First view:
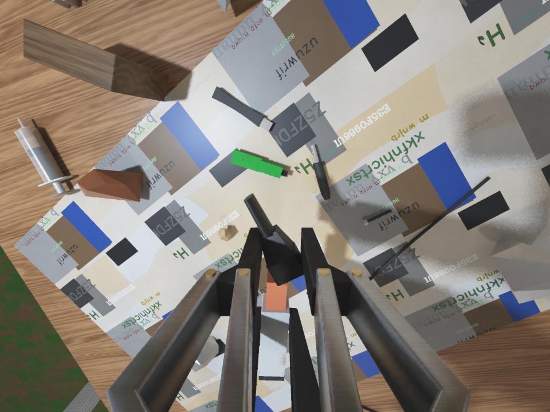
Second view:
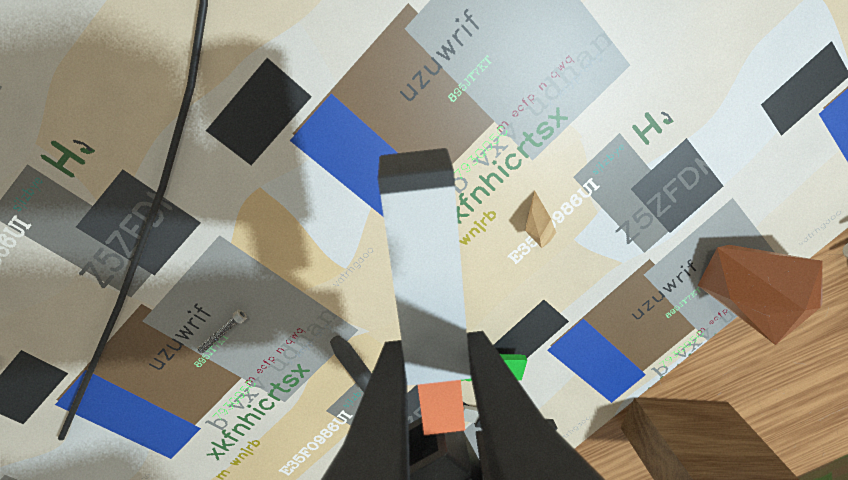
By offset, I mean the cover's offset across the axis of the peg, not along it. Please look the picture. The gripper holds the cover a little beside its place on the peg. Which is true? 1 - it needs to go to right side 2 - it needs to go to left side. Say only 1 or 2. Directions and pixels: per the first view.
2
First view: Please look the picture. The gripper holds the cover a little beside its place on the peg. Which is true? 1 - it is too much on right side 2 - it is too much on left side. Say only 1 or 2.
1
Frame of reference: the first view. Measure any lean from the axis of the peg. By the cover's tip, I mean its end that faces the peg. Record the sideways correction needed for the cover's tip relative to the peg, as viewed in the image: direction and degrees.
Left, 32°
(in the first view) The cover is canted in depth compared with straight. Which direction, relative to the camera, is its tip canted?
Toward the camera
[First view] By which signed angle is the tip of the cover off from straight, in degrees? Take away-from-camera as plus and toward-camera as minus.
-6°
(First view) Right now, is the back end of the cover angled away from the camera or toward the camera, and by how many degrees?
Away from the camera, 6 degrees
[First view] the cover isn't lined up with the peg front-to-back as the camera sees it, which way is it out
forward, toward the camera
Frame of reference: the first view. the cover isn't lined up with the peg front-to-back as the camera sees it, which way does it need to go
back, away from the camera
